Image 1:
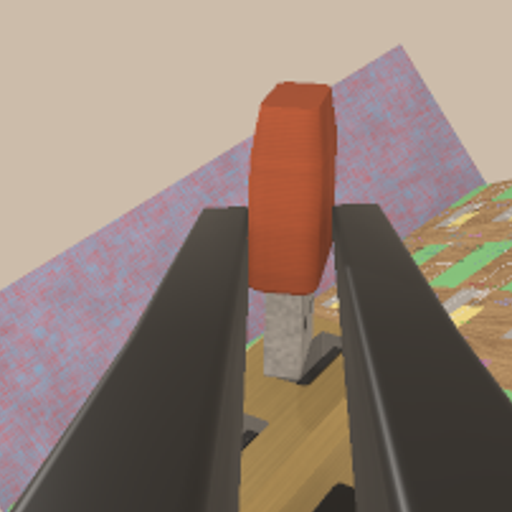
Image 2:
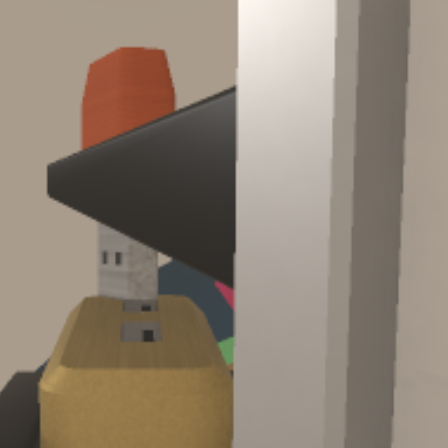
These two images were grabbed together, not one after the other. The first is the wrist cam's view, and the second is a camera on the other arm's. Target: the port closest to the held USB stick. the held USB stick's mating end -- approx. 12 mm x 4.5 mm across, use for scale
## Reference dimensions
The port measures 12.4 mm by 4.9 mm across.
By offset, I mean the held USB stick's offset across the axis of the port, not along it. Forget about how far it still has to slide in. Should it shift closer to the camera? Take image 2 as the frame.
No
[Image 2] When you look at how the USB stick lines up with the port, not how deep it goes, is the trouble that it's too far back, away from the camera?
No
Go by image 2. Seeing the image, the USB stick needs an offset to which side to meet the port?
The right
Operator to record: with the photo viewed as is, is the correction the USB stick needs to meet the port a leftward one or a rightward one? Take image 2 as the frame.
Rightward
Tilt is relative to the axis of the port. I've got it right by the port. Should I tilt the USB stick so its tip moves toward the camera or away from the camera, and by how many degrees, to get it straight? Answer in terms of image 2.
Tip away from the camera, 5°
